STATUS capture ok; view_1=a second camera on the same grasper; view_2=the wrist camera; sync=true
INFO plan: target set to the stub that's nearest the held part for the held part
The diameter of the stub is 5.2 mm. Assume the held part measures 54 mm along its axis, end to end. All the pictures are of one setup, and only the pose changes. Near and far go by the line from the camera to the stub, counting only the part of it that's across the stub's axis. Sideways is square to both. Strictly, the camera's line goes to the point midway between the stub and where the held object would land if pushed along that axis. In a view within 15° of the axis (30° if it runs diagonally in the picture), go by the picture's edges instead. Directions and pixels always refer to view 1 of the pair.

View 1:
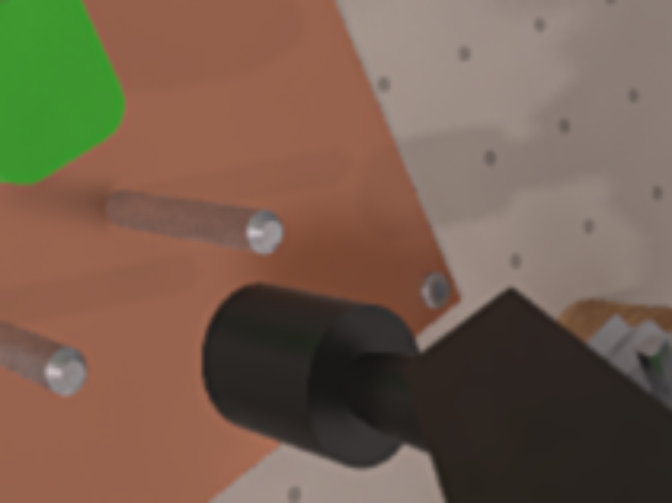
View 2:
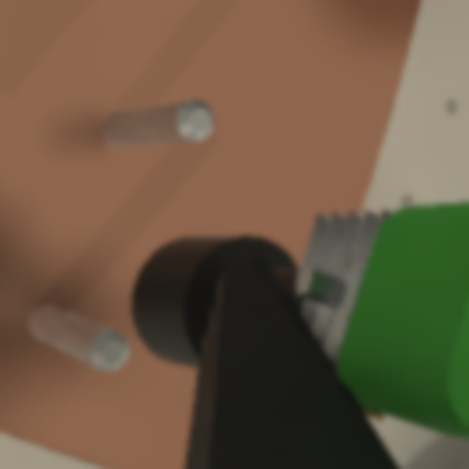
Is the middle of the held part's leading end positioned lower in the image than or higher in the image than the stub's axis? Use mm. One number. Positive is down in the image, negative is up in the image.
-7.9
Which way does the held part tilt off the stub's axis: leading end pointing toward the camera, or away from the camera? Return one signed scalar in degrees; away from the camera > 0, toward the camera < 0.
-4
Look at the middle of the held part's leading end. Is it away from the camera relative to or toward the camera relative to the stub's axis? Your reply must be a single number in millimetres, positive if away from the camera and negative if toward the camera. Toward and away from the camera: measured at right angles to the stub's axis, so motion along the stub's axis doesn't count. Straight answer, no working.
3.3
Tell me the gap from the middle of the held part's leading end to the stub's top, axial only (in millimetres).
22.4 mm

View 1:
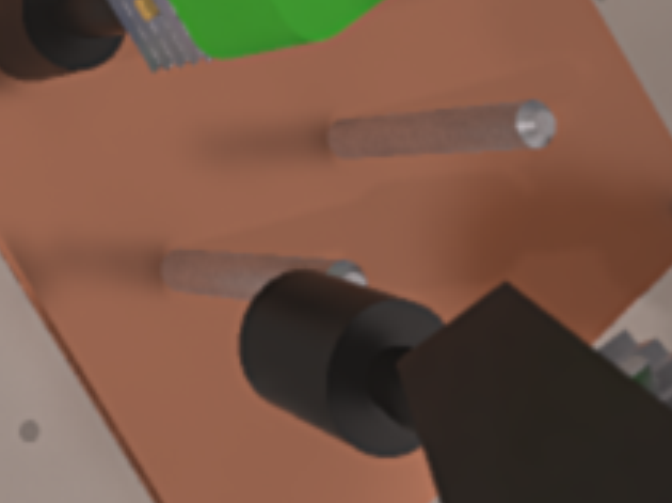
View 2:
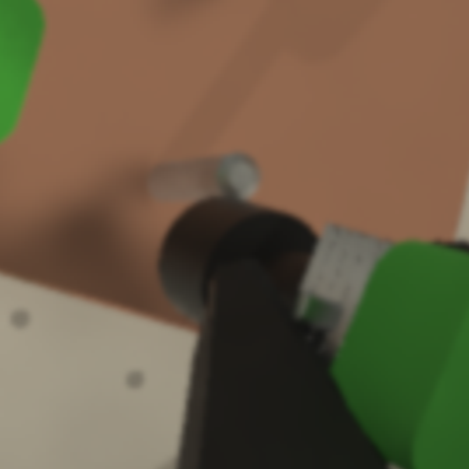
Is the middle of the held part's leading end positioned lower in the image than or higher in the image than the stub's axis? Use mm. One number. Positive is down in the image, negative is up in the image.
5.5
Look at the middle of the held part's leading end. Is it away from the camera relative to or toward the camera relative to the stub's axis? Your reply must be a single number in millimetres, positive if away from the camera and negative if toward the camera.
-7.4
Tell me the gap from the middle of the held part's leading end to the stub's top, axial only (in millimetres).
1.8 mm

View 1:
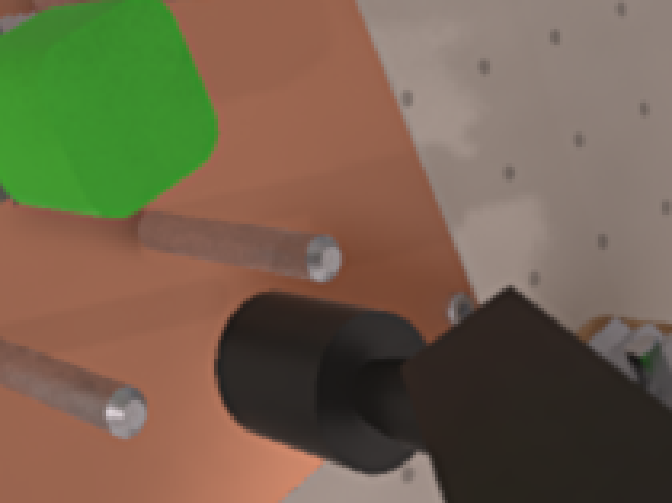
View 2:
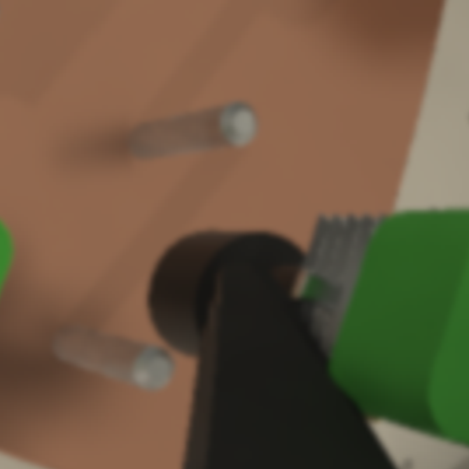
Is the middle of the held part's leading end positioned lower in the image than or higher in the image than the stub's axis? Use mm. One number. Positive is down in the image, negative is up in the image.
-8.9
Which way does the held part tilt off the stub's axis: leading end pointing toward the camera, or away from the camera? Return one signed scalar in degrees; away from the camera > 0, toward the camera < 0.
2
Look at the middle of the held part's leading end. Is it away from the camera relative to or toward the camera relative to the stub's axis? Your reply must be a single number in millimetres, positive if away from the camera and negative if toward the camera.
2.9
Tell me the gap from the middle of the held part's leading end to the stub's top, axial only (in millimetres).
13.0 mm
